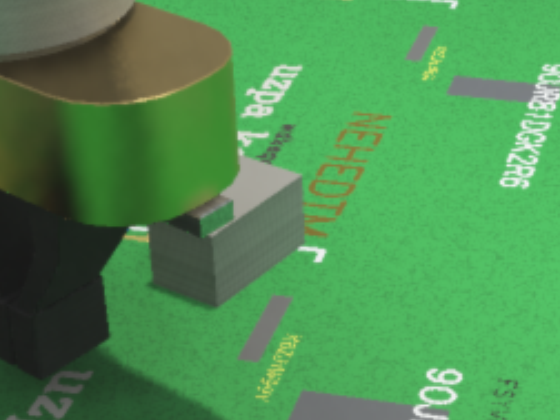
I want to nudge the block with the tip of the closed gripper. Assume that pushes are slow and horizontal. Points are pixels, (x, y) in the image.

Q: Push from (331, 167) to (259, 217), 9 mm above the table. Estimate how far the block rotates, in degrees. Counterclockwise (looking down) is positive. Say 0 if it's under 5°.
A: 0
